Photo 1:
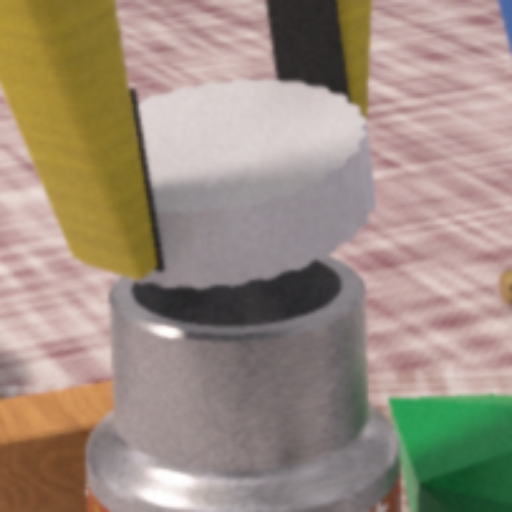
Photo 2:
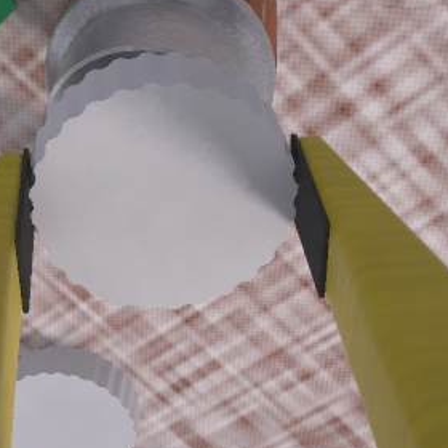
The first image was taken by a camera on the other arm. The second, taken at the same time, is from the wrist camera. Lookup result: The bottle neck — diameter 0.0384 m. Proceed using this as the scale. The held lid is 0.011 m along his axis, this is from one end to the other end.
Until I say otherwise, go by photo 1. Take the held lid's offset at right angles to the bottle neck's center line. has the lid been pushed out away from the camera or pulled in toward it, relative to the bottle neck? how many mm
pulled in toward the camera, 4.9 mm
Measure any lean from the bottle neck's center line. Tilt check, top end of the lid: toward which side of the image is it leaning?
Left
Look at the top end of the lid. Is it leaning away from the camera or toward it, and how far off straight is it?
Toward the camera, 8 degrees
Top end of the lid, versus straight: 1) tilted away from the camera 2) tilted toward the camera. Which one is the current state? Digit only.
2
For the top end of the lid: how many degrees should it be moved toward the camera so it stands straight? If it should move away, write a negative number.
-8°
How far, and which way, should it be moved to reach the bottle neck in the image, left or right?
0.9 mm right
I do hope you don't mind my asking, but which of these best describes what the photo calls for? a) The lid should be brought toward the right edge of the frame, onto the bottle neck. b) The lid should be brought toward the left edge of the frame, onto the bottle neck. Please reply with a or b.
a
